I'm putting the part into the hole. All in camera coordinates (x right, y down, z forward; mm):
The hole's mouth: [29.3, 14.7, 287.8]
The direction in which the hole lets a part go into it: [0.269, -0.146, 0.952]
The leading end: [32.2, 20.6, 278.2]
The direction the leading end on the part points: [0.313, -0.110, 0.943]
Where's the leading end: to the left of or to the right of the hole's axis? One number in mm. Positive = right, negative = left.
5.6
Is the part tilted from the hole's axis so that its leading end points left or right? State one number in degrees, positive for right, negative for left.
3
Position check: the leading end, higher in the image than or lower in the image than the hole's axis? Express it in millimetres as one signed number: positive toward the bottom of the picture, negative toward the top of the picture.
4.4
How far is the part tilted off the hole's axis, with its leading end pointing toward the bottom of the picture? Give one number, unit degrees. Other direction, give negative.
2
